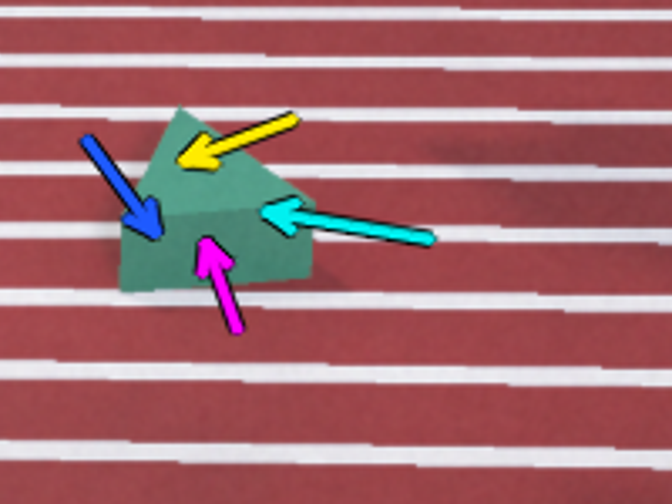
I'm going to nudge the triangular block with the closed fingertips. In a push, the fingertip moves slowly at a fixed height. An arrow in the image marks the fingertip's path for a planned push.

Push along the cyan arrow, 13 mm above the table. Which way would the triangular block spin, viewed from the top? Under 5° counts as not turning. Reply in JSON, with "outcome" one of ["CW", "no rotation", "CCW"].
{"outcome": "CW"}
